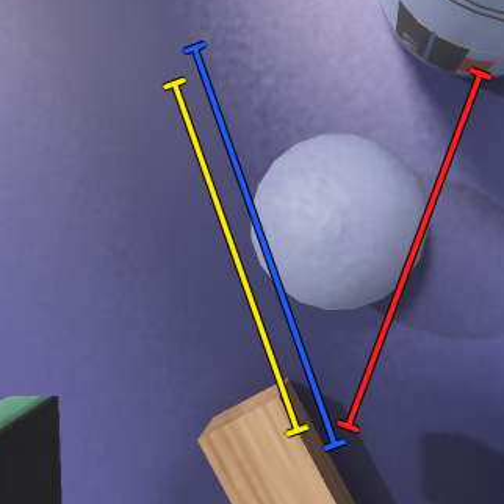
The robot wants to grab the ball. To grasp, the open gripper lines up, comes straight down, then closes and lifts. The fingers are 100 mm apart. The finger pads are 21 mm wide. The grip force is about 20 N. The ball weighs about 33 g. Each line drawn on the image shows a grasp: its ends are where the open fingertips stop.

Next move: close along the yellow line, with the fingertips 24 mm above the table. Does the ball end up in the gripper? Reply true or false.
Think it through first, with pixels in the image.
Open fingertips: (174, 83) and (297, 430)
Way in: clear.
The fingers overlap it by 13 mm from their tips.
They only catch its edge, so the first finger pushes it aside.
Answer: false
